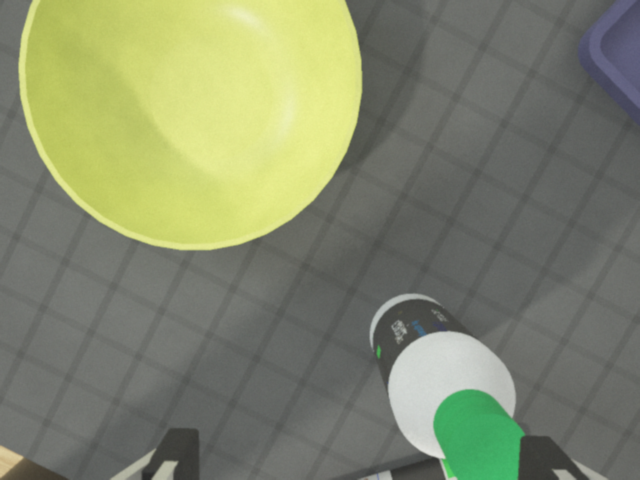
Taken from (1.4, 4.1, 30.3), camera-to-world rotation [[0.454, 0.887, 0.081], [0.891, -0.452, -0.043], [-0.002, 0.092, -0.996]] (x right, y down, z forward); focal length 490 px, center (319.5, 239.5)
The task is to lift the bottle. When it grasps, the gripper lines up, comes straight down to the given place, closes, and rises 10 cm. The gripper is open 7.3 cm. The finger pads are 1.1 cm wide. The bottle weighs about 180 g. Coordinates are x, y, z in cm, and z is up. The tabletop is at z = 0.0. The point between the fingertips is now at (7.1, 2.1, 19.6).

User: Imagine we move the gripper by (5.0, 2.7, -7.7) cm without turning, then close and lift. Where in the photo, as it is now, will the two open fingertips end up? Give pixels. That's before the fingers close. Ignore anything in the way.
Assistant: (369, 430) and (556, 434)

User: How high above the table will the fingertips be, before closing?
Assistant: 11.9 cm

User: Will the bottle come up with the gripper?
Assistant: Yes

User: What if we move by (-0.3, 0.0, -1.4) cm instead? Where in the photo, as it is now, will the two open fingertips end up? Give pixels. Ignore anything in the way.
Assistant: (207, 415) and (489, 421)

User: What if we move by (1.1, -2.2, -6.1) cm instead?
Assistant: (201, 418) and (405, 422)

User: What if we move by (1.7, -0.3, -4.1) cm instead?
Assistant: (249, 436) and (480, 441)

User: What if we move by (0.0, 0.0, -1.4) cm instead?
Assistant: (213, 426) and (495, 432)

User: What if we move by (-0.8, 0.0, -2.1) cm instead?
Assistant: (204, 389) and (473, 395)
